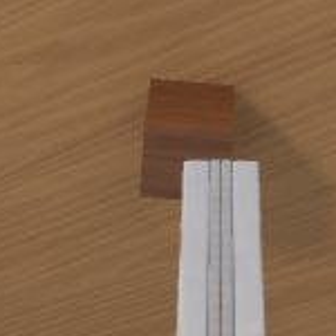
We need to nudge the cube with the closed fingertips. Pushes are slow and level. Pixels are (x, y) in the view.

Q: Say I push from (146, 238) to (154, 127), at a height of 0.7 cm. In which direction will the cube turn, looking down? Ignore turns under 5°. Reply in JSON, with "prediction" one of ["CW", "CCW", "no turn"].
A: {"prediction": "CW"}
